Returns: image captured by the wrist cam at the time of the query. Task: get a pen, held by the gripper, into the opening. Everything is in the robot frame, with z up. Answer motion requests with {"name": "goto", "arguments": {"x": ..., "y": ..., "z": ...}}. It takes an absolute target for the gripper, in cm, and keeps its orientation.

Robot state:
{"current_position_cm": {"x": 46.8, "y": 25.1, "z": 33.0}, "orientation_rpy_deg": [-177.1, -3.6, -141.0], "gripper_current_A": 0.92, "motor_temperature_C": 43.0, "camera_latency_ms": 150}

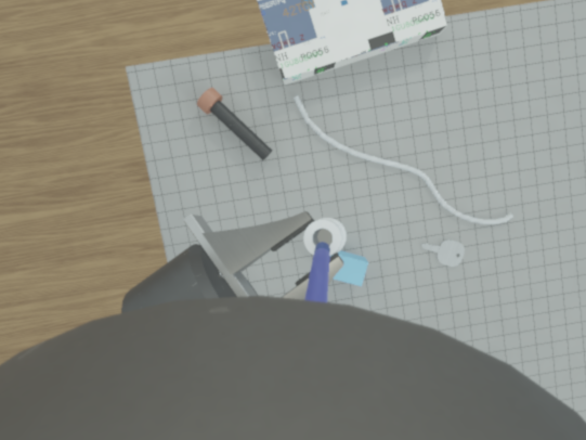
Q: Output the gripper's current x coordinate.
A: 46.8 cm
